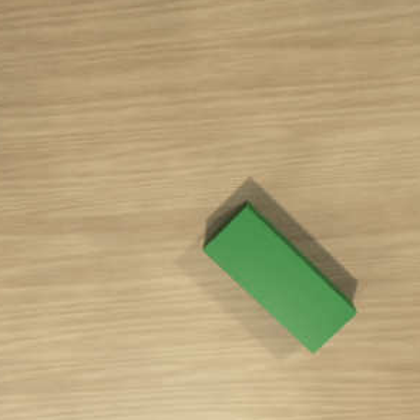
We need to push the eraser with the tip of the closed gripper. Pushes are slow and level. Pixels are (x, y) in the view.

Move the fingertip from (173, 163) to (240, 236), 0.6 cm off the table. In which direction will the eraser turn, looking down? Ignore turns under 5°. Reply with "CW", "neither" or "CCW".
neither
